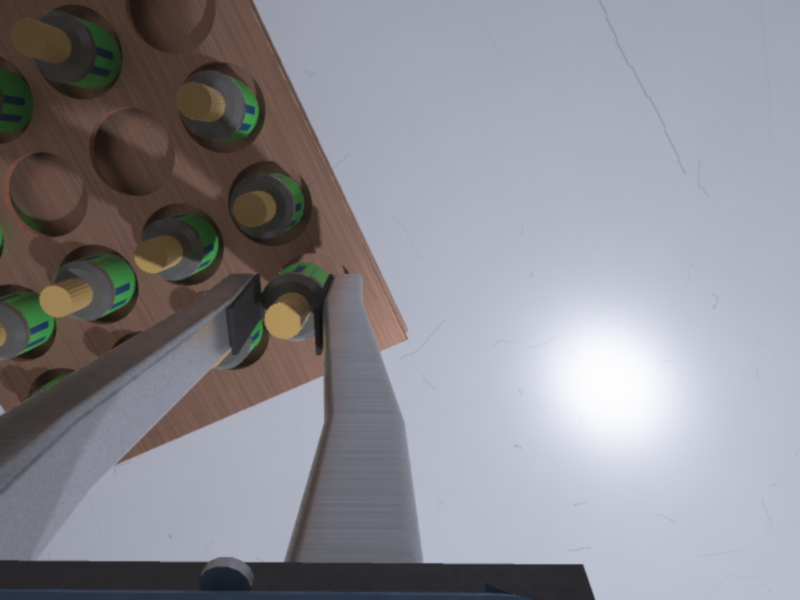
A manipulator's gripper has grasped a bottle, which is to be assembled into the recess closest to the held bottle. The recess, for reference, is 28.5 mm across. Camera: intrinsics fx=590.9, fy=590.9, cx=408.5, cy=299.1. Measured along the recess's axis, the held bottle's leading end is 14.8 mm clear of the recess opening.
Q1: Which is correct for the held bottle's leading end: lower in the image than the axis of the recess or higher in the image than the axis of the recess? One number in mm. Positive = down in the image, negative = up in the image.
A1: -3.9
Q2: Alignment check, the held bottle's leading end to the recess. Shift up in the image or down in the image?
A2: down
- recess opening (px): (314, 293)
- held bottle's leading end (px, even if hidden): (306, 292)
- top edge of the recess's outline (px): (313, 253)
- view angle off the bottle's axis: 16 deg
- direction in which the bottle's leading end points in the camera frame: [0.01, -0.23, 0.97]
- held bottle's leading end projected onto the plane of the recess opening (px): (314, 282)
